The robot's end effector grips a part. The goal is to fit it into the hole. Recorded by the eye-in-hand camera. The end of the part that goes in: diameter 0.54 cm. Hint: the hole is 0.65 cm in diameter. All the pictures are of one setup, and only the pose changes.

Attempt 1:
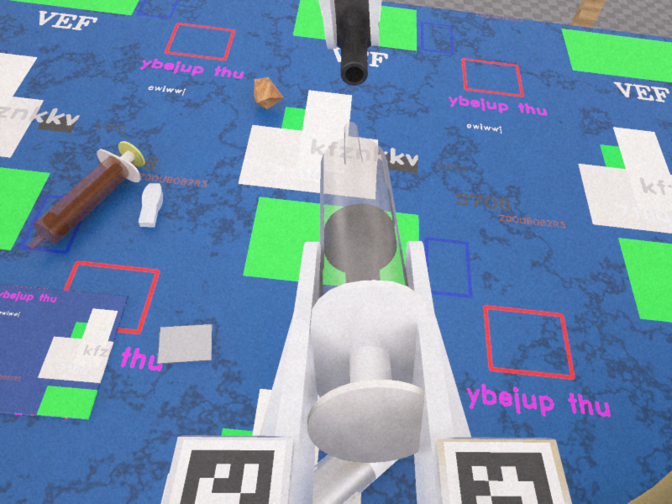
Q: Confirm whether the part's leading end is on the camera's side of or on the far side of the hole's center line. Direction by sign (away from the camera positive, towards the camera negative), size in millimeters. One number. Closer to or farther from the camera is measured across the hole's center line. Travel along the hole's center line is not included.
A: 0
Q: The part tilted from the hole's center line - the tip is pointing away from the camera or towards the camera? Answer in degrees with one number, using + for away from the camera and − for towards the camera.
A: 11.5
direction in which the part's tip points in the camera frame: [-0.03, -0.65, 0.76]
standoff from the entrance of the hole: 30 mm

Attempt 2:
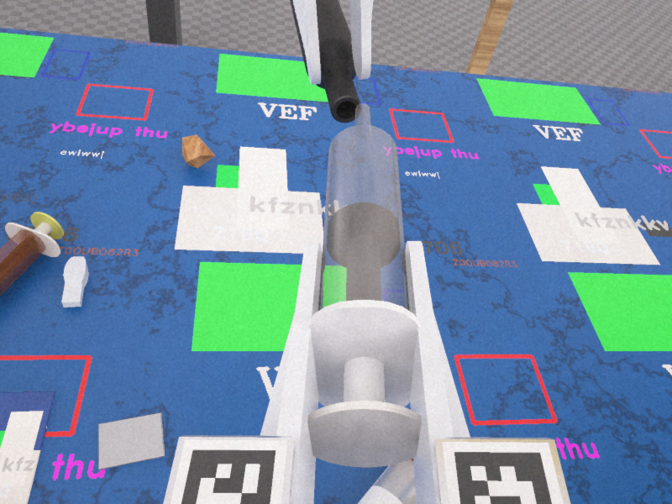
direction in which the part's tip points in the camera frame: [0.02, -0.72, 0.69]
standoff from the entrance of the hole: 1 mm

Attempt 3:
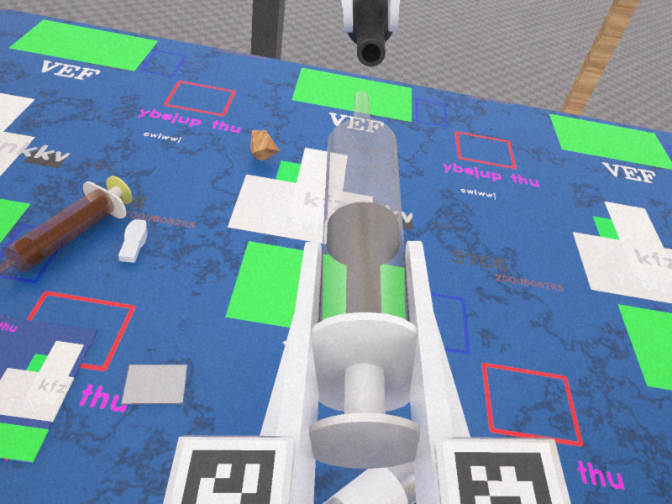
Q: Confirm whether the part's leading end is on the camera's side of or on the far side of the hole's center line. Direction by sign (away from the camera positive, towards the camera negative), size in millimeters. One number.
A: 3
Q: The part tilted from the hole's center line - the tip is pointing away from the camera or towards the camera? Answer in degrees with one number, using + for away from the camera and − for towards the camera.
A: -9.0
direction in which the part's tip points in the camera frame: [0.02, -0.77, 0.64]
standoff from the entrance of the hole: 27 mm

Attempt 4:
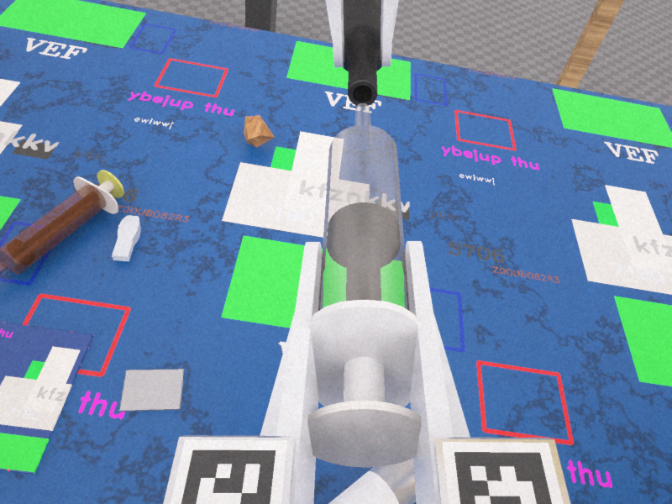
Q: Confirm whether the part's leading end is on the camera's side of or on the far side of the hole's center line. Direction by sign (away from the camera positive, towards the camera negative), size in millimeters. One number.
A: 0
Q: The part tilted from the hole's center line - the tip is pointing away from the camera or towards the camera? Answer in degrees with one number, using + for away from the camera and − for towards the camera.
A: 0.0
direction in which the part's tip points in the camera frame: [0.02, -0.72, 0.69]
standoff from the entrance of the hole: 9 mm

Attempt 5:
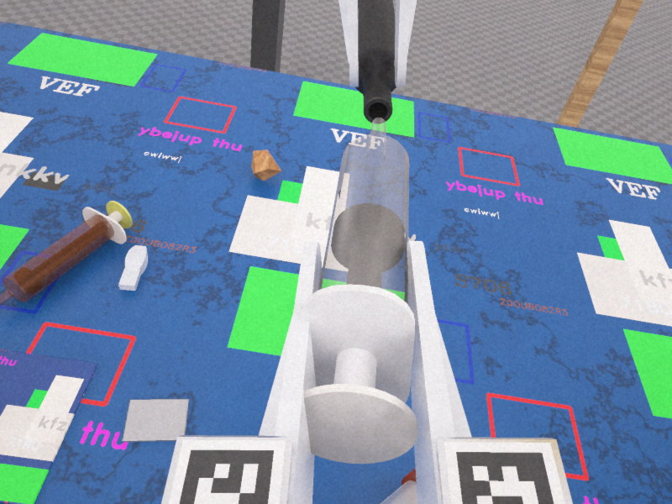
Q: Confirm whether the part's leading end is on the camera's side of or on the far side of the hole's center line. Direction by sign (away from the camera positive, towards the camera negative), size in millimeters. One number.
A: 0
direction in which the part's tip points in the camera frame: [0.10, -0.67, 0.74]
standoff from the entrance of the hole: 9 mm

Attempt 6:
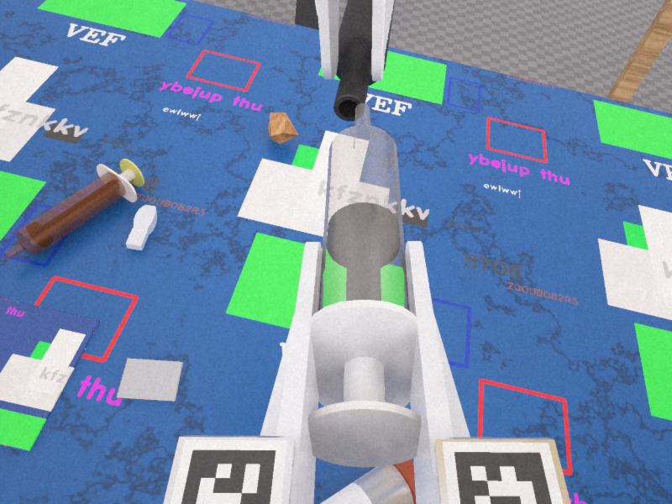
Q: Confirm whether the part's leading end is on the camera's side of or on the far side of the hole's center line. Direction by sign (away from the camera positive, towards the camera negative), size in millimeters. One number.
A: -2
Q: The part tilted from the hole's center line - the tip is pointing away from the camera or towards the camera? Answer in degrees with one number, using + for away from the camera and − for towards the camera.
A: 1.6
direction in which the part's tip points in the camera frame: [0.02, -0.72, 0.69]
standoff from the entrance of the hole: 1 mm

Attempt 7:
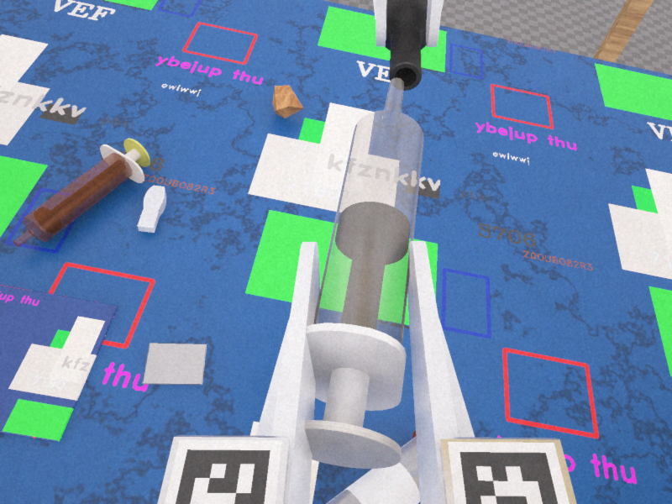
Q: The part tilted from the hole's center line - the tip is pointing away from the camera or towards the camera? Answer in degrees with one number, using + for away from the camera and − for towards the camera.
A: -4.8
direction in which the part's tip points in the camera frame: [0.16, -0.81, 0.57]
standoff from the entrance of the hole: 4 mm

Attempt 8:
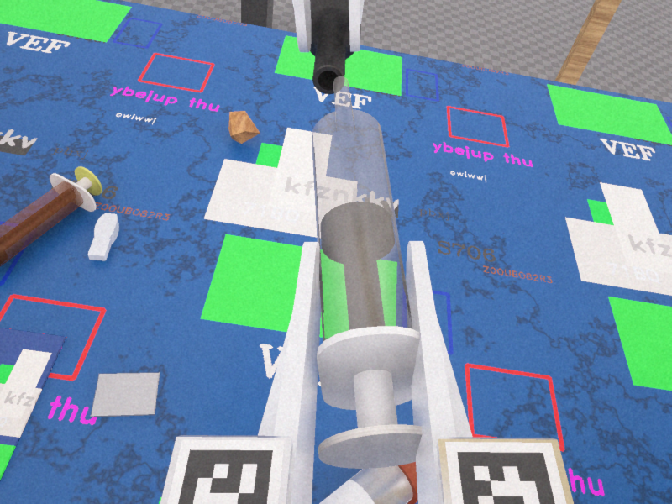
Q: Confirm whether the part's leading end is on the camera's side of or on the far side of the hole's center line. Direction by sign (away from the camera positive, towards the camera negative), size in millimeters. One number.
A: 0
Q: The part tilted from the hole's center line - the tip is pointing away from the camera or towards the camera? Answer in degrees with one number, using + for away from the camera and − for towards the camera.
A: -8.3
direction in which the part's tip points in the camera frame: [-0.07, -0.82, 0.57]
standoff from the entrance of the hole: 1 mm
